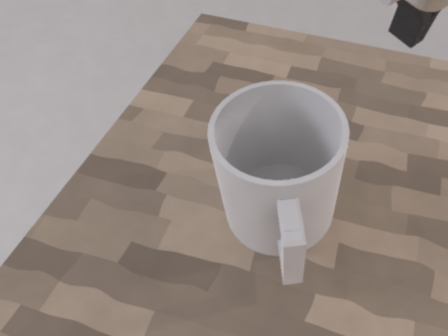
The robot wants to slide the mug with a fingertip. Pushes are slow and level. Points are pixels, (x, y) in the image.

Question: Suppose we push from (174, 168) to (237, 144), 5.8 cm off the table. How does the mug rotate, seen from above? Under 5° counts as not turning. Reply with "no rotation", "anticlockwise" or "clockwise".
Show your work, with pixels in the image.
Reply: In the image, it goes mostly right.
The center of mass is at (280, 185). Projected to the push's height, it's at (280, 166).
The push's line passes above the center of mass.
Pushing right, above the center of mass, turns it clockwise.
Answer: clockwise
